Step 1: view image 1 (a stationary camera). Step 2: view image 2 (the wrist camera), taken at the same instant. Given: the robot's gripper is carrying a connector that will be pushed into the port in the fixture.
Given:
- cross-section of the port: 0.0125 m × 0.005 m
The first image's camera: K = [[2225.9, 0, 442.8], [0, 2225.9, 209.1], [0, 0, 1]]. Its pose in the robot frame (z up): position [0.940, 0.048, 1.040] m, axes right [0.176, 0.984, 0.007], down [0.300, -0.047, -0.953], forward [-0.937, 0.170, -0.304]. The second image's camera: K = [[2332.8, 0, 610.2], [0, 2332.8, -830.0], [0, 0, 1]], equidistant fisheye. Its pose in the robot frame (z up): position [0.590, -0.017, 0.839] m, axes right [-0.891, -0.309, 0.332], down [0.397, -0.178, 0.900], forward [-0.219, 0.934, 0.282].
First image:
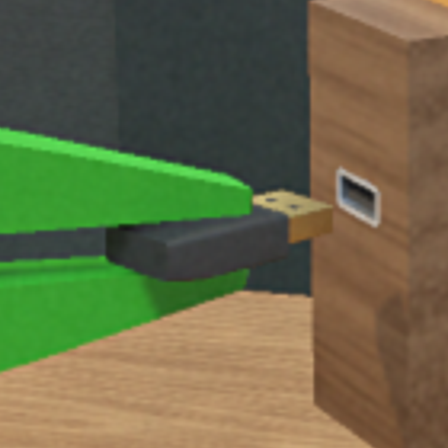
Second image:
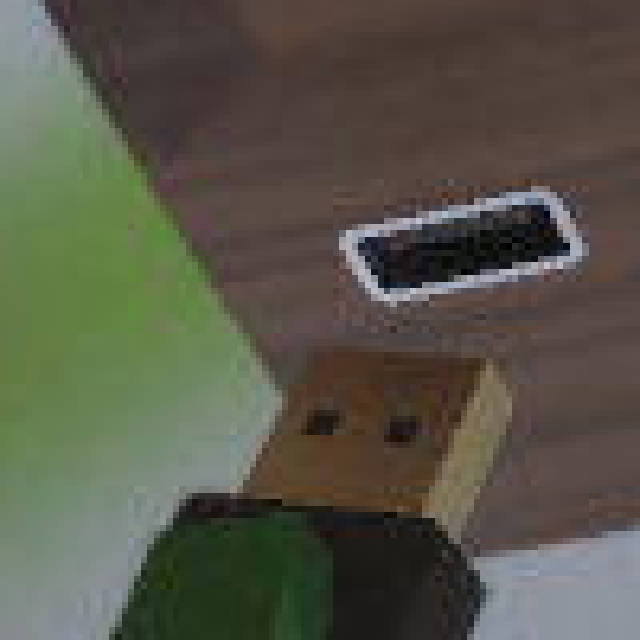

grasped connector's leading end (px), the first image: (307, 211)
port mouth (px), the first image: (358, 197)
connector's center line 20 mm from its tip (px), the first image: (216, 233)
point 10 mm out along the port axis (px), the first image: (303, 206)
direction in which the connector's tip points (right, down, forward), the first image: [0.66, -0.17, 0.73]
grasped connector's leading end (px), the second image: (413, 373)
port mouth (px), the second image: (462, 247)
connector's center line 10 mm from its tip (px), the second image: (349, 510)
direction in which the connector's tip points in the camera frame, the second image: [0.30, -0.44, 0.85]
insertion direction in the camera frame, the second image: [0.02, -0.31, 0.95]
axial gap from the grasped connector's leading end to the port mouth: 10 mm
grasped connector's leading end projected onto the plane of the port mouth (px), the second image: (427, 252)
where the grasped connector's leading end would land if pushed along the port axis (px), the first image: (364, 201)

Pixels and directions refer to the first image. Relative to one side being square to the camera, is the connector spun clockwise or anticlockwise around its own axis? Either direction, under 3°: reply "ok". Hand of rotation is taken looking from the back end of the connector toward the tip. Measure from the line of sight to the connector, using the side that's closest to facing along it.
clockwise

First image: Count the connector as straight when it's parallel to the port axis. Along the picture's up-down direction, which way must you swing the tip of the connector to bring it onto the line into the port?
Downward

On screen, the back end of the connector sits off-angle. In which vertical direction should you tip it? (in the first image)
Up

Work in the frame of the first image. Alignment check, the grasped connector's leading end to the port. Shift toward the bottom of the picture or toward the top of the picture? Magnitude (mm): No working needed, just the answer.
up, 1 mm

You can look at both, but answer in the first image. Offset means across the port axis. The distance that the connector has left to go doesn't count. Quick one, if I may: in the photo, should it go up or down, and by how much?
Up, 1 mm

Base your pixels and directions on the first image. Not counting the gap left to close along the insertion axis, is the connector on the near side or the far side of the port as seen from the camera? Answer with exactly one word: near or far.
near

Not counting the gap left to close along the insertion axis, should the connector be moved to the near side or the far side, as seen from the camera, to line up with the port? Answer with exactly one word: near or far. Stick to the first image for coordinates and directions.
far

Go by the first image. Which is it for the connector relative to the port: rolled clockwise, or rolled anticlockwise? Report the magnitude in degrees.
0°

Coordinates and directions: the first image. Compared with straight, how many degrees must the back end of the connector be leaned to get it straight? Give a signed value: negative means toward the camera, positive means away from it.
+18°

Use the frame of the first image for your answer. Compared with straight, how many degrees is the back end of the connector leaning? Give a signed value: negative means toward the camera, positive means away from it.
-18°
